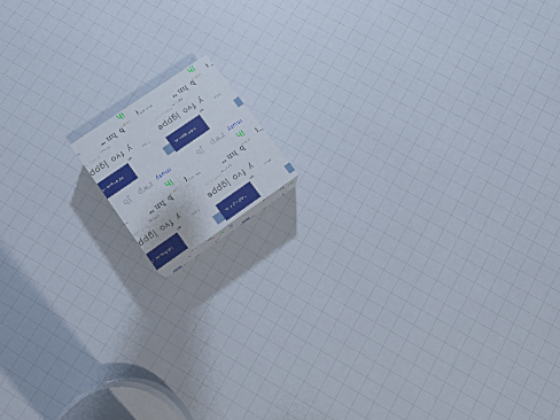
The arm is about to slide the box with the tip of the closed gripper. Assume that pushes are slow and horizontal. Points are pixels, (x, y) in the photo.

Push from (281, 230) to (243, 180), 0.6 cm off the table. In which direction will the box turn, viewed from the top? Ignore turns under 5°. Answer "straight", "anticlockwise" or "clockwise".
anticlockwise
